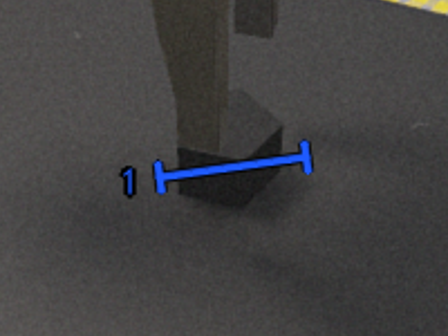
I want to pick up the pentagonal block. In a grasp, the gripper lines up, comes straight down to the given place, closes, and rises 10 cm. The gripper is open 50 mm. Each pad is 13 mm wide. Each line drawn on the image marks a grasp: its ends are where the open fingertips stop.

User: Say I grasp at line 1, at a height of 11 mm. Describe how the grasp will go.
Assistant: It's held firmly, and lifts cleanly.
